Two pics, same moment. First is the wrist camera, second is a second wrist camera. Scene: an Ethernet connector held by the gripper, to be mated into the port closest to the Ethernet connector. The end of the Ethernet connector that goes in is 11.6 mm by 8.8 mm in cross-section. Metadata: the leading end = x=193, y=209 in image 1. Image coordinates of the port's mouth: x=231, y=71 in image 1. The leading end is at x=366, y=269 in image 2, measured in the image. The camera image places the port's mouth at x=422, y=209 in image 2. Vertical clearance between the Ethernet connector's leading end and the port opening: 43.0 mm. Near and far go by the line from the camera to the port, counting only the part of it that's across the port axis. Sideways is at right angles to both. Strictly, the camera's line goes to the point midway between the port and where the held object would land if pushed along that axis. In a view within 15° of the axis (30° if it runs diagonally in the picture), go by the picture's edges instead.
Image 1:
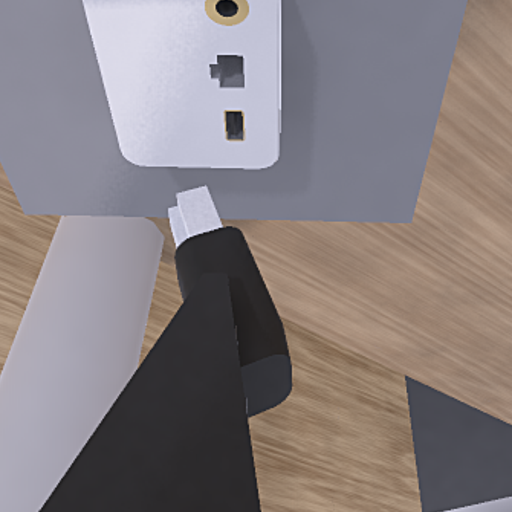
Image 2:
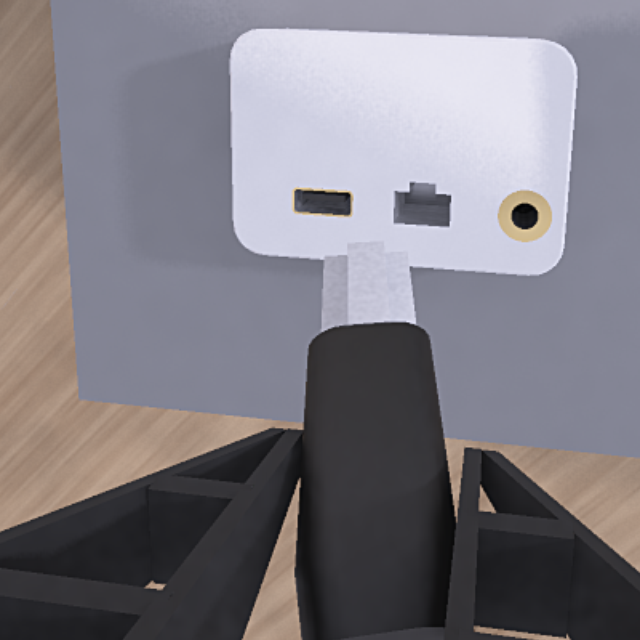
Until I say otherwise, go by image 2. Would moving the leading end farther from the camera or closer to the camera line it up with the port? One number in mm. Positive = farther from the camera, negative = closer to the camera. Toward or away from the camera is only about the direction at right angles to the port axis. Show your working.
Image 2: leading end at x=366, y=269, port at x=422, y=209
Image 1: leading end at x=193, y=209, port at x=231, y=71
Let g be the gap along the axis, d the offset away from image 2's camera, and s the offset to the right in image 2
s ≈ -3.9 mm
In image 2 it looks 11.0 mm out along the axis: 0.32 g + 0.95 d + 0.04 s = 11.0
In image 1 it looks 31.3 mm out along the axis: 0.68 g + 0.19 d - 0.71 s = 31.3
Solving: g = 42.7 mm, d = -2.6 mm
Answer: 2.6
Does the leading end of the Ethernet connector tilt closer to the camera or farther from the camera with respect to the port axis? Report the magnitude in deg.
16 deg closer
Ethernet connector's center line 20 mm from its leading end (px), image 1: x=217, y=275
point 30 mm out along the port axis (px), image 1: x=218, y=157
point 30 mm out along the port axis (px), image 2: x=398, y=263
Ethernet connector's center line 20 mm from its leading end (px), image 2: x=371, y=395
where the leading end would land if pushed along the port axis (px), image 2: x=411, y=189
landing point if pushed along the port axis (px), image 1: x=216, y=78
